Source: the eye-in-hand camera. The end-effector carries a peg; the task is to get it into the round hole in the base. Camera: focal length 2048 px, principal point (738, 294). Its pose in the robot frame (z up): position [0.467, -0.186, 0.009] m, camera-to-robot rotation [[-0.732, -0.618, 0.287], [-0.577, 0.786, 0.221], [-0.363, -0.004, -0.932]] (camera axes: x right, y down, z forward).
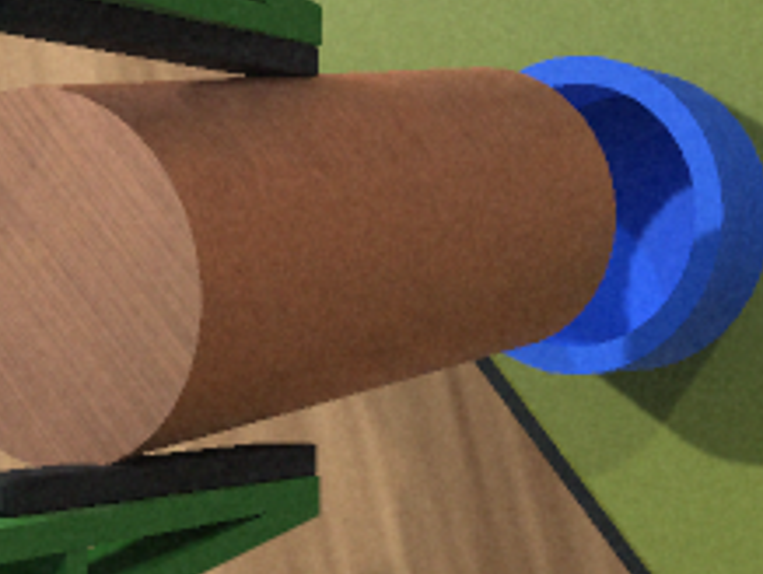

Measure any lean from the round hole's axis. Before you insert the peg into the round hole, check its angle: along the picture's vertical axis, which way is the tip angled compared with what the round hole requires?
Up

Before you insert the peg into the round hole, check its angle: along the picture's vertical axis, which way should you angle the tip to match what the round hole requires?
Down

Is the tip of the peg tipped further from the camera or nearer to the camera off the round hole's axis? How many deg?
Nearer, 3.1 degrees

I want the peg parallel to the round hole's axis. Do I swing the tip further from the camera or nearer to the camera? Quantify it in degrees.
Further, 3.1 degrees

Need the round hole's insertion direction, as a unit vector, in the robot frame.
[0.00, 0.00, -1.00]

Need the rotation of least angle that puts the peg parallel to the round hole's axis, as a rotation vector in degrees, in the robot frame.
[8, 2, 0]
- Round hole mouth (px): (574, 215)
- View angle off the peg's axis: 32.2 degrees
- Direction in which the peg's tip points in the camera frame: [0.42, -0.12, 0.90]
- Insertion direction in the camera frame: [0.36, 0.00, 0.93]
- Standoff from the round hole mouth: 17 mm
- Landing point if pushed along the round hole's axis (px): (575, 216)
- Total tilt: 8.2 degrees
